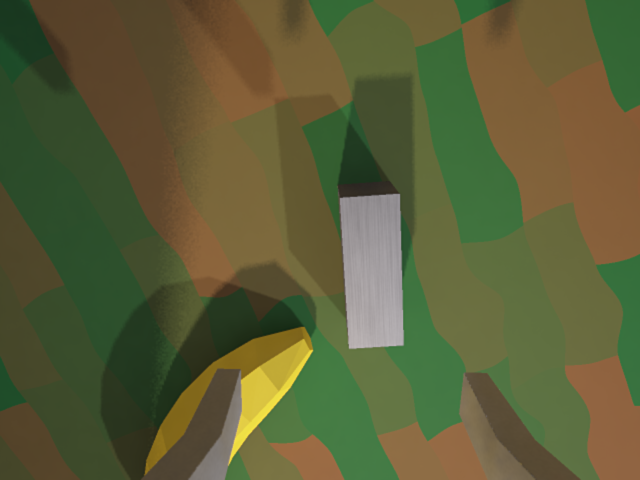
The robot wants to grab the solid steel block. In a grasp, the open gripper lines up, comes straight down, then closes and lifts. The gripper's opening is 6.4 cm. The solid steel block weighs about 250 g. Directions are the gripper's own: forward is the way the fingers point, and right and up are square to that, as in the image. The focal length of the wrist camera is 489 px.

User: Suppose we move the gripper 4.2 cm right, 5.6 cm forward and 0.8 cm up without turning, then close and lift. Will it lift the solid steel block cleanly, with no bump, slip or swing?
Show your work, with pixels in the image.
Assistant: Open fingertips: (369, 291) and (530, 293)
Their height above the table: 1.4 cm
Way in: a finger hits the solid steel block at (353, 319).
Answer: No.

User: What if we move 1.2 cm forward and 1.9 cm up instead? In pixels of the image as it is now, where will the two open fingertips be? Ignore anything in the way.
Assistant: (245, 313) and (456, 316)

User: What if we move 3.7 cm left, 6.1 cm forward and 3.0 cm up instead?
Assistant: (170, 232) and (332, 234)

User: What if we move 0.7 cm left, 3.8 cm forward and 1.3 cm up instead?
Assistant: (237, 295) and (417, 298)
